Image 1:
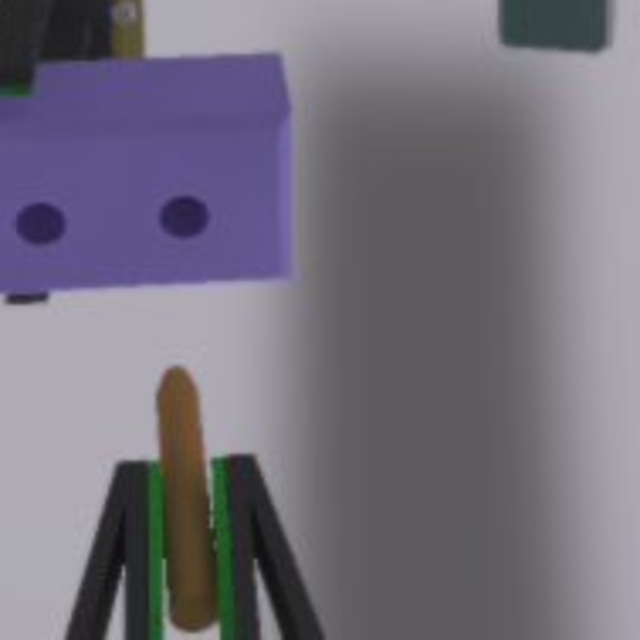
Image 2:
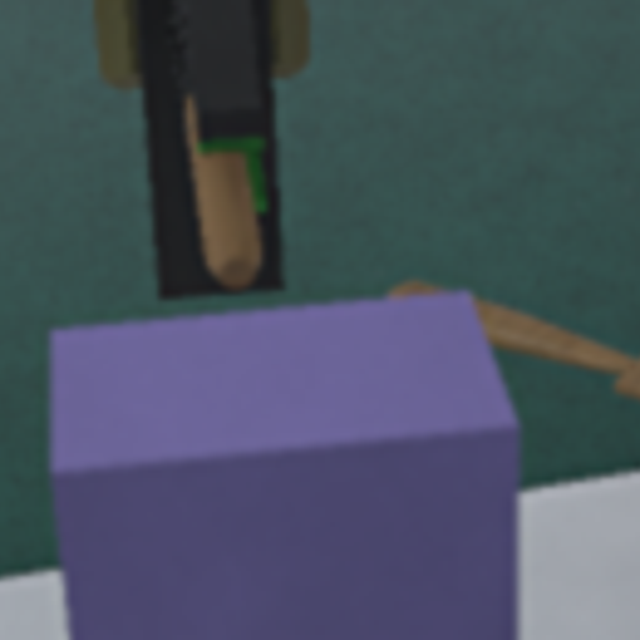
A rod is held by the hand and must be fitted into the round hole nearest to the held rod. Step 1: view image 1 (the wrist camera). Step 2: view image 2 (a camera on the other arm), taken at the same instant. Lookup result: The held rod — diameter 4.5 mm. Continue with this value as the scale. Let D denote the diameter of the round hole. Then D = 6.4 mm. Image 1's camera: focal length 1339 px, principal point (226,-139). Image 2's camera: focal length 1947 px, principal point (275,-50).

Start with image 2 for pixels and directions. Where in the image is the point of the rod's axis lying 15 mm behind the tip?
(221,179)
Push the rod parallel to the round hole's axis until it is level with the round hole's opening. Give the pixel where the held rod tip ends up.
(274,501)
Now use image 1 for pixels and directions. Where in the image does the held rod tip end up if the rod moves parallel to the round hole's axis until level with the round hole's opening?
(170,208)
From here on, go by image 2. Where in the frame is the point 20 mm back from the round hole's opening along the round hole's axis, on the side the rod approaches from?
(227,318)
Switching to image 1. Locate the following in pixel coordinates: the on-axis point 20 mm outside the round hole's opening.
(189,326)
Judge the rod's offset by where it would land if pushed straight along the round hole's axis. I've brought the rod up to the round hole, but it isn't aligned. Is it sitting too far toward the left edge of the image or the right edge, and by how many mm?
The left edge, 1.7 mm
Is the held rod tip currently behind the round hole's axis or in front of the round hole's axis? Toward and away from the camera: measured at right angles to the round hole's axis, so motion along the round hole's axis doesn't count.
in front
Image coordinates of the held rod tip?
(175,376)
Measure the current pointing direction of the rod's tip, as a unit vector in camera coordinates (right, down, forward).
[-0.09, -0.37, 0.93]
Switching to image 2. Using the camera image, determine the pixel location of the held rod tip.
(236,273)
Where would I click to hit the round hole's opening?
(252,482)
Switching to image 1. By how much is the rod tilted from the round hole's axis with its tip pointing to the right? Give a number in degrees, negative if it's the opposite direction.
-2
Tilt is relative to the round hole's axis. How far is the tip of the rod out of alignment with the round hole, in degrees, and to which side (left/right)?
2 degrees, left
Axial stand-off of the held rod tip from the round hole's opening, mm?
29.2 mm
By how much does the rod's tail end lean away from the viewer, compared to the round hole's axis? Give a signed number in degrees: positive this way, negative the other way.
0
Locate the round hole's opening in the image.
(184,217)
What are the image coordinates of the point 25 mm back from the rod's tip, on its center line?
(191,580)
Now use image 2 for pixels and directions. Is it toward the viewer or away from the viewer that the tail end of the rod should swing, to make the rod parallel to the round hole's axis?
away
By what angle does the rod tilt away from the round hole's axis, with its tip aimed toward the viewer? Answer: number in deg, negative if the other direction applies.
-2
